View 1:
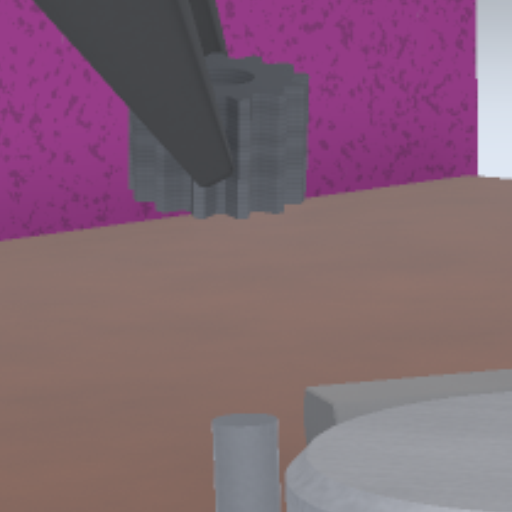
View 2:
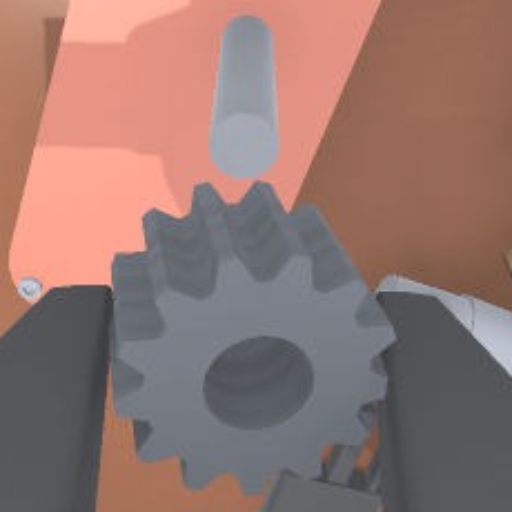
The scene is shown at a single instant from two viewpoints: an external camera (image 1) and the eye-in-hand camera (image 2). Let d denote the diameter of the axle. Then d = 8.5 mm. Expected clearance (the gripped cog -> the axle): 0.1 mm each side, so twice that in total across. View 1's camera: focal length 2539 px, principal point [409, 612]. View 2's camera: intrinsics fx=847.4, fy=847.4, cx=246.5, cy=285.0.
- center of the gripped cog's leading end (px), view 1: [218, 191]
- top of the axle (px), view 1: [244, 419]
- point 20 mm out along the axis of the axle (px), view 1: [238, 265]
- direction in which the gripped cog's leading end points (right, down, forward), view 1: [-0.04, 0.89, 0.45]
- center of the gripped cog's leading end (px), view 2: [229, 293]
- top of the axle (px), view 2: [243, 147]
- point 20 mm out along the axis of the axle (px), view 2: [241, 224]
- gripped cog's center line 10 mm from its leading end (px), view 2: [248, 350]
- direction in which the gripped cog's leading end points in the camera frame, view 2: [-0.17, -0.47, 0.87]
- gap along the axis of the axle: 2.93 cm
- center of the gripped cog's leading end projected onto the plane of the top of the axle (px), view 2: [235, 164]
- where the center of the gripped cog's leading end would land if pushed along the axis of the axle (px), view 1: [227, 418]
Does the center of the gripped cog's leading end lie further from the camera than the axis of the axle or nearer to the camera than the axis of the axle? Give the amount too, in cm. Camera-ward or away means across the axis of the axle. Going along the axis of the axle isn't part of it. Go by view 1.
further, 0.11 cm
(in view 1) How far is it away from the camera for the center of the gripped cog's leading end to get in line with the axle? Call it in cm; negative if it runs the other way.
-0.11
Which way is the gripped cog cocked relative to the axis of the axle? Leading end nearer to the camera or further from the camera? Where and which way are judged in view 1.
further
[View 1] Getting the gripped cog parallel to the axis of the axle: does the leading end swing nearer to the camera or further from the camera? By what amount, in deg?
nearer, 11°
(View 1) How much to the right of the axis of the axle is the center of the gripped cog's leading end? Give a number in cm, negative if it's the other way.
-0.23
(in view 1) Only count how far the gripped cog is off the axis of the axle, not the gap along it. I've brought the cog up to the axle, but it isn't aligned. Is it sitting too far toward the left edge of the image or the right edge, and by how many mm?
The left edge, 2.3 mm
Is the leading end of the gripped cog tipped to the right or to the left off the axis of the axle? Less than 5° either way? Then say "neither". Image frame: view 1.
neither
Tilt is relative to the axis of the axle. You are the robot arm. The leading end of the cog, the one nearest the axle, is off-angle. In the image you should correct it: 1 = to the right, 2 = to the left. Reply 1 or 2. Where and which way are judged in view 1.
1
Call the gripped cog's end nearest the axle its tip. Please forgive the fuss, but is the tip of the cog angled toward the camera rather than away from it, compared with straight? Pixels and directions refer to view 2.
No
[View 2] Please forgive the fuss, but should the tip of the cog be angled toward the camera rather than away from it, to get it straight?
Yes
